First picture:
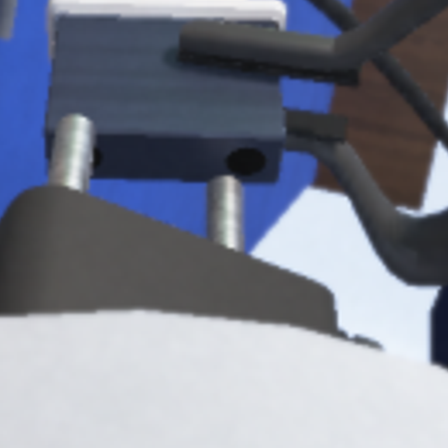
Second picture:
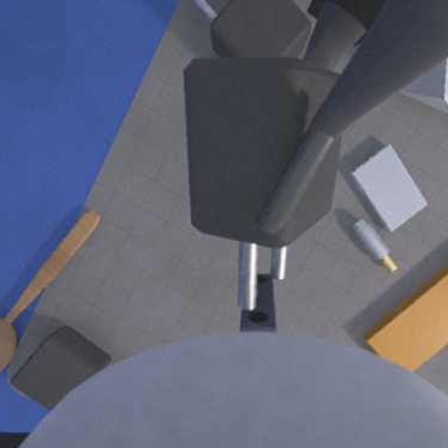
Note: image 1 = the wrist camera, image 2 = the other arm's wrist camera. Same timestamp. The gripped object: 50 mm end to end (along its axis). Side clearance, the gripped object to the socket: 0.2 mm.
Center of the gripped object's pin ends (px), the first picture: x=152, y=157
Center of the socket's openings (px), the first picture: x=163, y=159
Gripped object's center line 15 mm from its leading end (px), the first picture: x=145, y=259
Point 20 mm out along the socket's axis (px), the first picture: x=161, y=302
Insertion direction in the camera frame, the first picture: [0.01, -0.76, 0.65]
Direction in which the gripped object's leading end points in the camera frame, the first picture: [0.04, -0.73, 0.68]
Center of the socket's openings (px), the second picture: x=258, y=296
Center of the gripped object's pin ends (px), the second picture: x=263, y=291
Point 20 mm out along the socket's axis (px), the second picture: x=259, y=223
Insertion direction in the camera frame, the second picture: [-0.01, 0.87, 0.50]
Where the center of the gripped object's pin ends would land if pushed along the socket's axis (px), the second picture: x=263, y=294
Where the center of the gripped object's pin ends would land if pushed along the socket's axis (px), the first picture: x=152, y=151
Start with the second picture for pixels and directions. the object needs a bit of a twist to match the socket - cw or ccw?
ccw
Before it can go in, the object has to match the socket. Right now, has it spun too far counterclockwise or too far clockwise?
clockwise
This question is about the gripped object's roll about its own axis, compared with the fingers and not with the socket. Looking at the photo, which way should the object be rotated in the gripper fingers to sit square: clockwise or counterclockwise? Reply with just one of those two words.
counterclockwise
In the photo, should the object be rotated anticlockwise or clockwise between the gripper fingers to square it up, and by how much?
It should be rotated 26° anticlockwise between the fingers.
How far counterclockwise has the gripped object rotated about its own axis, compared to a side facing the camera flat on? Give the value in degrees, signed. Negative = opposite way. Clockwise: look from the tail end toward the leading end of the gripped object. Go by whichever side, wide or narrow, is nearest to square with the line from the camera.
-24
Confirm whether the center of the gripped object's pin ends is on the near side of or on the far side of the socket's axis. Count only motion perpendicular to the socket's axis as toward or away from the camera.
Far side
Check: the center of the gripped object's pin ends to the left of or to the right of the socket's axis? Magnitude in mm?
1 mm right
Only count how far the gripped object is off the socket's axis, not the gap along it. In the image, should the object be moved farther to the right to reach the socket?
No
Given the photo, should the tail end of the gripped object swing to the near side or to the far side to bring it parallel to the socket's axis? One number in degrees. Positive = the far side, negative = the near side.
-2
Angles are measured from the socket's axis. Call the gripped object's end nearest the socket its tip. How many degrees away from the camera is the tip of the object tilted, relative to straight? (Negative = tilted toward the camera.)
-2°
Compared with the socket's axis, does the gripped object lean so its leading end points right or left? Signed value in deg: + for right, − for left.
-2
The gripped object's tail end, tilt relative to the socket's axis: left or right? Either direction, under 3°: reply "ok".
ok
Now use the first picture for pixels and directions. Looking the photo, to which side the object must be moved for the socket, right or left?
Right
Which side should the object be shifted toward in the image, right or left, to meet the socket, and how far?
Right, 1 mm
